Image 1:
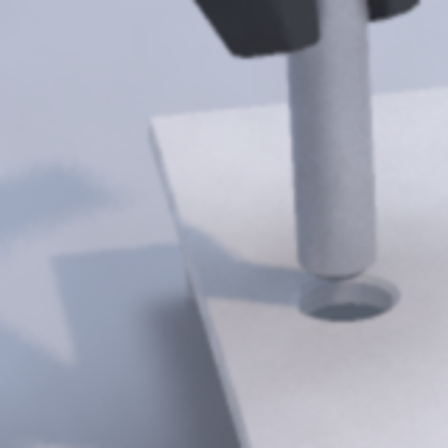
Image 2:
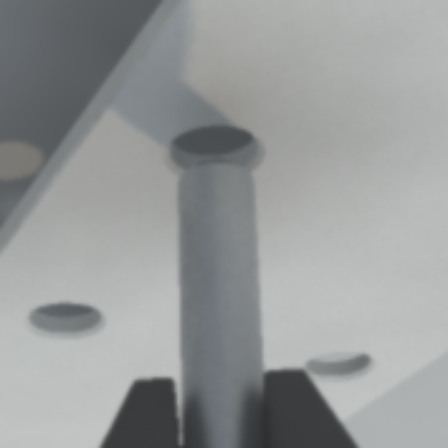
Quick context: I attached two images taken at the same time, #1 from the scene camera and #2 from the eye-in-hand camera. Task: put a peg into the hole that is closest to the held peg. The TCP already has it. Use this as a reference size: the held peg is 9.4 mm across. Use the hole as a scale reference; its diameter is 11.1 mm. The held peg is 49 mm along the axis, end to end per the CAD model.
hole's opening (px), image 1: (346, 297)
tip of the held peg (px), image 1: (338, 268)
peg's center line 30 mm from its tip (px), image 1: (326, 35)
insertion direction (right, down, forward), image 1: [0.04, 0.88, 0.47]
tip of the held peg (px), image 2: (215, 172)
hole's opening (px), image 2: (214, 154)
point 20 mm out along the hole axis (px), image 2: (225, 299)
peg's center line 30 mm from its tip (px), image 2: (223, 405)
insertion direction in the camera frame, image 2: [-0.07, -0.88, 0.48]
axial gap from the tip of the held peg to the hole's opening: 3 mm
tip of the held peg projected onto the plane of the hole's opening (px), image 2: (214, 149)
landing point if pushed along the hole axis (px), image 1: (339, 293)
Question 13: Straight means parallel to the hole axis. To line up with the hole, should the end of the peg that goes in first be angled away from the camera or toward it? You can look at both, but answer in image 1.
toward
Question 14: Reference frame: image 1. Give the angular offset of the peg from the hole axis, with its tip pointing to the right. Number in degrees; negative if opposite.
0
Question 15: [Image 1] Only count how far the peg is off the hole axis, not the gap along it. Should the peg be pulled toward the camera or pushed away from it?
pulled
